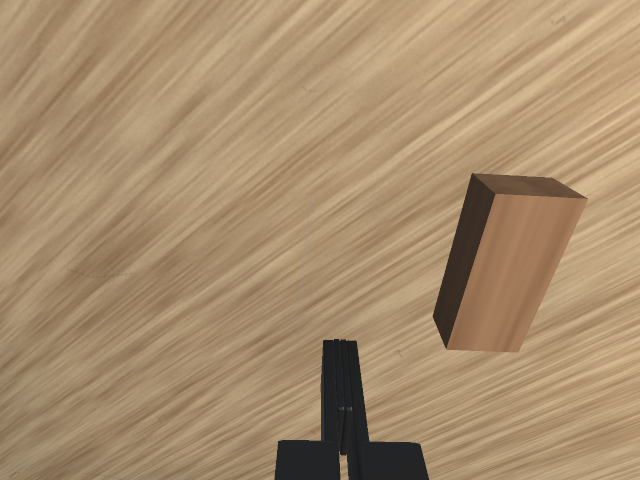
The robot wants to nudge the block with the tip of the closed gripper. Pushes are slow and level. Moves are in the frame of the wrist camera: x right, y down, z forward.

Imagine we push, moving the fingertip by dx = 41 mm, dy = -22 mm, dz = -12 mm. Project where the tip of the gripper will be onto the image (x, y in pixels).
(472, 305)

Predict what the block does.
It slides, and turns counterclockwise by about 25° (seen from above).

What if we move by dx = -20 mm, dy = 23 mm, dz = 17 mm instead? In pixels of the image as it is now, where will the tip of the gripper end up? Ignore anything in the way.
(286, 405)

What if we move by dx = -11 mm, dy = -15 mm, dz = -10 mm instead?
(303, 325)
